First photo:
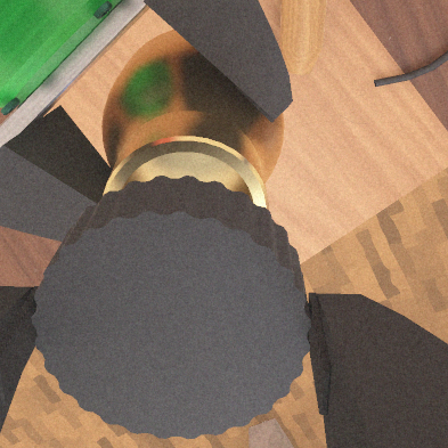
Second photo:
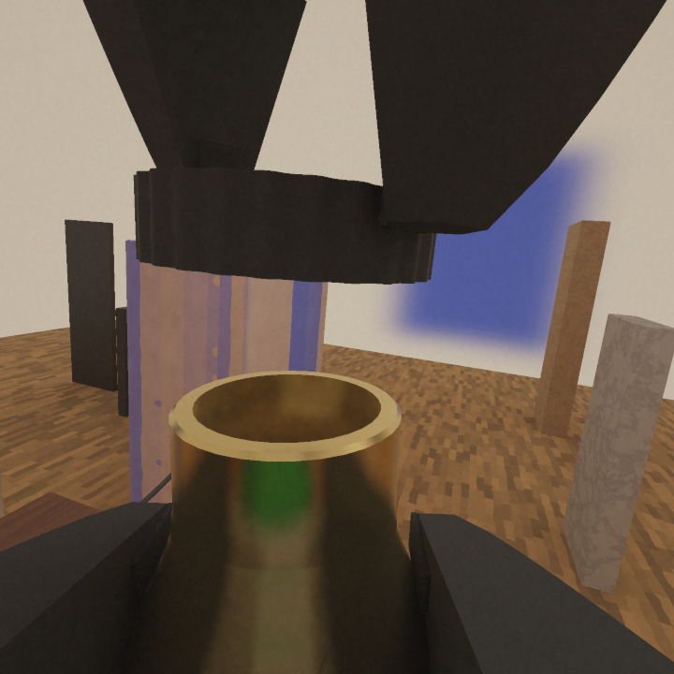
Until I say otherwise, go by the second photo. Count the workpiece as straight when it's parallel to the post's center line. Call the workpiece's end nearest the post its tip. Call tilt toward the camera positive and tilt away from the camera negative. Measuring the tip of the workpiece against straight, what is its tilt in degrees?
-3°
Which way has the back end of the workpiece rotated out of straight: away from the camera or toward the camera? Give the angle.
Toward the camera, 3°
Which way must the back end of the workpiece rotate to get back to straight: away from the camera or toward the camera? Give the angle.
Away from the camera, 3°
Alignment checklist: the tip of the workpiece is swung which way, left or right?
left
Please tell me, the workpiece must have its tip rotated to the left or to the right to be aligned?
To the right.
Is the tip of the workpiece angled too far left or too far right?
Too far left
